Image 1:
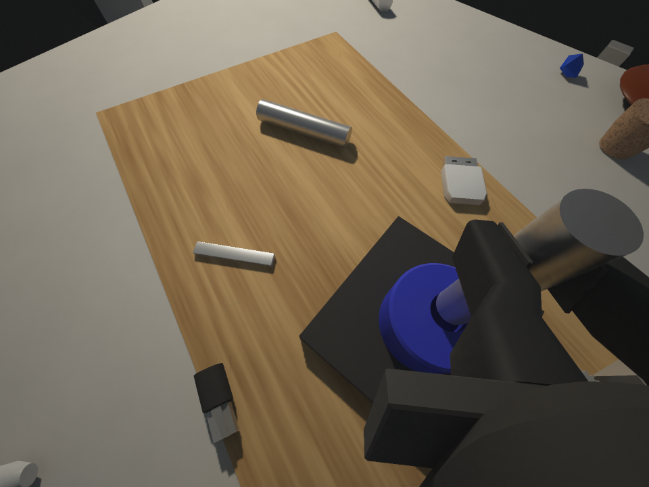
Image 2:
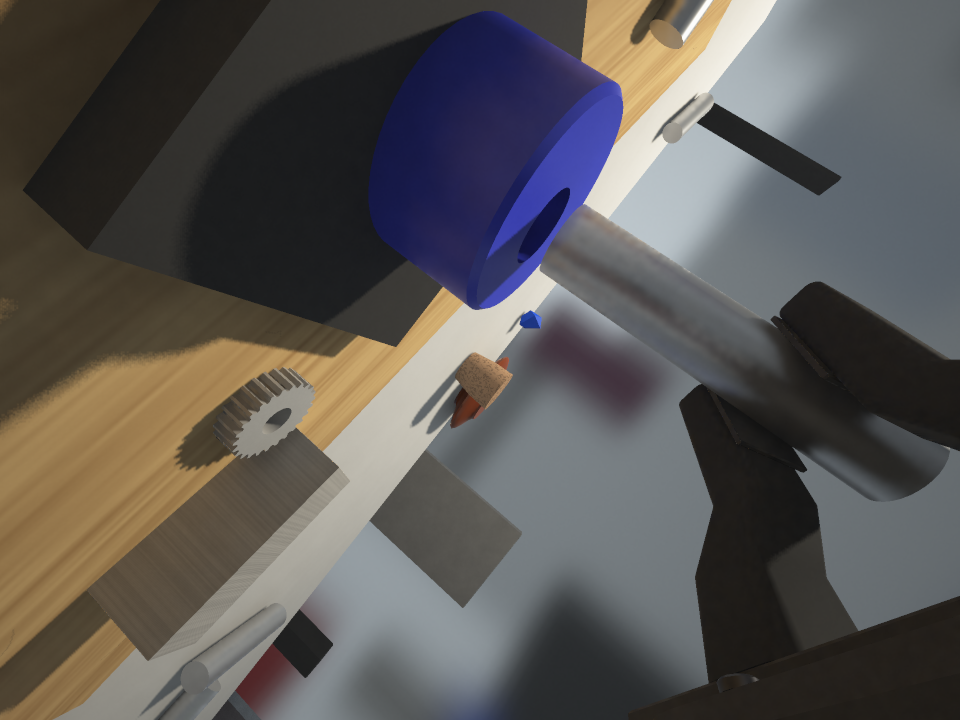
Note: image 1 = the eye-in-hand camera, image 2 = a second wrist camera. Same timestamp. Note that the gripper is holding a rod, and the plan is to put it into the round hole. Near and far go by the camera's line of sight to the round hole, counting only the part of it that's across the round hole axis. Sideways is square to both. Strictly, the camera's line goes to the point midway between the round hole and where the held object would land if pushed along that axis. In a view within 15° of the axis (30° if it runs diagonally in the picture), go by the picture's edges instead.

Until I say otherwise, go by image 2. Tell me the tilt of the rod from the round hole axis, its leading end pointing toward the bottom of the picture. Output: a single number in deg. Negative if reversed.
1
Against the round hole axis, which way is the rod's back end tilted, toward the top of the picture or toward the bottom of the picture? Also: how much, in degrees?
up, 1 degree
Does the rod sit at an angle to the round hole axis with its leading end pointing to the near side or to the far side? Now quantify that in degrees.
0 degrees
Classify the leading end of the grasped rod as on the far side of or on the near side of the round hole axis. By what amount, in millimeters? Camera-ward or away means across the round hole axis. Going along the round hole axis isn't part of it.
far side, 1 mm
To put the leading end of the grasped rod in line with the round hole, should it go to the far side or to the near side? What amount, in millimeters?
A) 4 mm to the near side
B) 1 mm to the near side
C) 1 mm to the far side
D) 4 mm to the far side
B
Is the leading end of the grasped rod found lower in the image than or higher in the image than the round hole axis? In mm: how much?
0 mm
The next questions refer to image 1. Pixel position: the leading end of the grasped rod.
(454, 306)
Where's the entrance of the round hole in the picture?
(450, 311)
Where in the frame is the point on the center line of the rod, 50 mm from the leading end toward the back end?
(517, 269)
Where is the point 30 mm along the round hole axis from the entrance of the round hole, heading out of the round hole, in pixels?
(481, 294)
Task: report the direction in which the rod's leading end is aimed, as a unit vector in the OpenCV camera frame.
[0.00, 0.44, 0.90]
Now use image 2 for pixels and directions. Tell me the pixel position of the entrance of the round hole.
(543, 227)
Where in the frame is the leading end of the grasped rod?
(562, 239)
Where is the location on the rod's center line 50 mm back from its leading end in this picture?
(757, 369)
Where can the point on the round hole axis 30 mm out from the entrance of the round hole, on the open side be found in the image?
(653, 304)
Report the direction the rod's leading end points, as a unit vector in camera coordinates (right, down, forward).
[-0.78, -0.60, 0.18]
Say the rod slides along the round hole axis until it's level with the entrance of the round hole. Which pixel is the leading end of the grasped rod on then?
(545, 227)
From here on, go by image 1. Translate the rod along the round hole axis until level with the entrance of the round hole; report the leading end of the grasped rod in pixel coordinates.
(450, 308)
